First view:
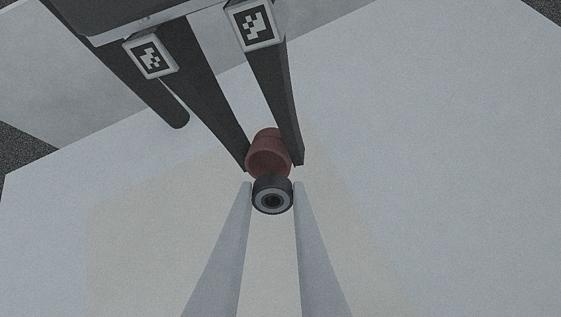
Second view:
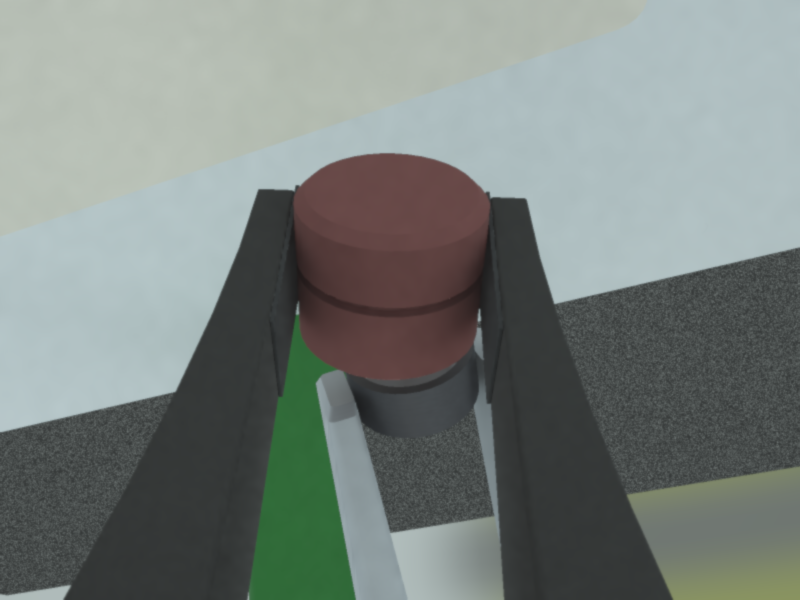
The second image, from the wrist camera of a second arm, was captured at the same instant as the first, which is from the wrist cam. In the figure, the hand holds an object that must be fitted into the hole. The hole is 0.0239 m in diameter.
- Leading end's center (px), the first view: (272, 187)
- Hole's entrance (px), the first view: (267, 167)
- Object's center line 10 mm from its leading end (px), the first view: (272, 200)
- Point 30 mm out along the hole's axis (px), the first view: (255, 204)
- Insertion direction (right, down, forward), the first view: [0.17, -0.63, 0.76]
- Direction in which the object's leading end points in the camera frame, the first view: [0.00, -0.62, 0.78]
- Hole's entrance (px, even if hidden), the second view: (388, 324)
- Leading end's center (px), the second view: (407, 348)
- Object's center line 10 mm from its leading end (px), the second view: (415, 390)
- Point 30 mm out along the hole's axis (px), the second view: (384, 456)
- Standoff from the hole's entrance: 10.7 mm
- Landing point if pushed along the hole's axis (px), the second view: (409, 298)
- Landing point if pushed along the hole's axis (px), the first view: (276, 175)
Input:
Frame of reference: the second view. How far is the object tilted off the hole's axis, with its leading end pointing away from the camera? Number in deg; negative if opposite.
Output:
-1.5
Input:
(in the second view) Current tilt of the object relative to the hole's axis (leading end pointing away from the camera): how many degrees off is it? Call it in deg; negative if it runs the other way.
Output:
-1.5
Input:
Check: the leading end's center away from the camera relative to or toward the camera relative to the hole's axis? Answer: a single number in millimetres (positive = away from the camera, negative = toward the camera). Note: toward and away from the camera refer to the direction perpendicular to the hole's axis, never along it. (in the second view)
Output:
7.5
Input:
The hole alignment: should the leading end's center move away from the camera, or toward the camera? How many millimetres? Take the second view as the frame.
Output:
Toward, 7.5 mm
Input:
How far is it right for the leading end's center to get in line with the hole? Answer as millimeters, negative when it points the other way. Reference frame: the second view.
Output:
-3.4
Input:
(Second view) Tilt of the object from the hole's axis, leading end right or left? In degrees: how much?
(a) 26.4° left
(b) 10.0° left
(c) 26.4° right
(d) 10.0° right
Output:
b
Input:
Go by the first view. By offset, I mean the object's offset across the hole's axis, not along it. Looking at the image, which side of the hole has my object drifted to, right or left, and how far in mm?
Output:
Right, 6.7 mm
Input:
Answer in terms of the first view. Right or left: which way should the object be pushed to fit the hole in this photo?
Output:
It should be pushed to the left.
